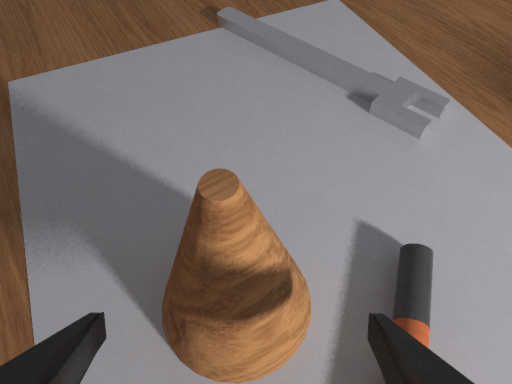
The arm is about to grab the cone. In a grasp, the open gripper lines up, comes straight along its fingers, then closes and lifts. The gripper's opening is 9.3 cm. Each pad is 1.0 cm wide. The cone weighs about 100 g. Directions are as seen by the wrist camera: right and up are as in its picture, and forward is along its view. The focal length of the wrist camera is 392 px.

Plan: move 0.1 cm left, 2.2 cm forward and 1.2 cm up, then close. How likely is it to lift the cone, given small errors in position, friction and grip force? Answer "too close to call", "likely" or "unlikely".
too close to call

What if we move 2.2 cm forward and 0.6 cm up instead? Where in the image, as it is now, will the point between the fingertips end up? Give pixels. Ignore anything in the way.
(238, 293)

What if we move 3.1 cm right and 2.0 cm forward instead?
(314, 309)

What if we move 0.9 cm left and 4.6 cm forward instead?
(222, 292)

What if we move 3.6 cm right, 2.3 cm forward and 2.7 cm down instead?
(325, 371)

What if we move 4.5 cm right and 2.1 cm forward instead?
(349, 308)

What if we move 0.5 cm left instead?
(223, 325)

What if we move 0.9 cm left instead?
(209, 325)
